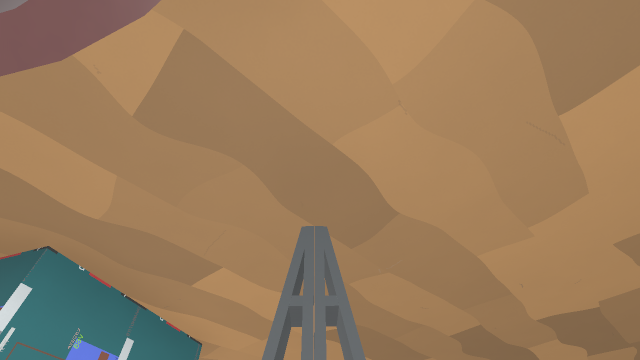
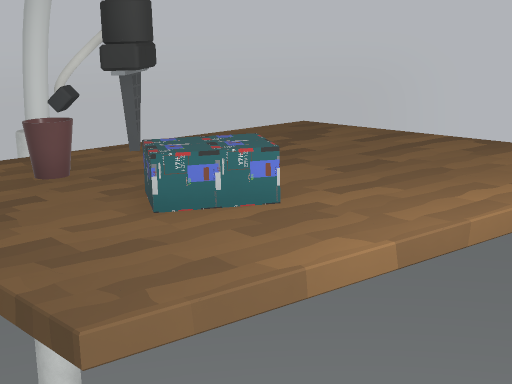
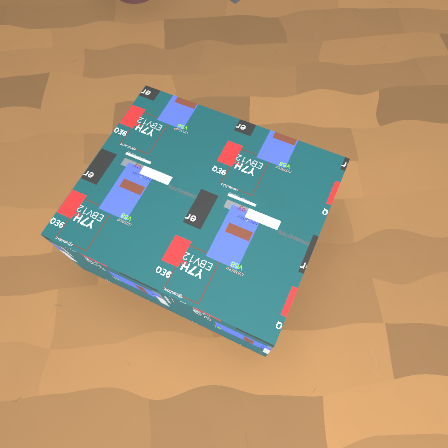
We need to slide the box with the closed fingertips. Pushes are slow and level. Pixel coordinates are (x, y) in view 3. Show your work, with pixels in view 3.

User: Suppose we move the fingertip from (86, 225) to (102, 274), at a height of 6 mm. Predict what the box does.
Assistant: Center of mass: (204, 218)
Looking along the push, its line passes 85 mm right of the center of mass.
Pushing on the right turns it counterclockwise.
Answer: It slides, and turns counterclockwise by about 20° (seen from above).
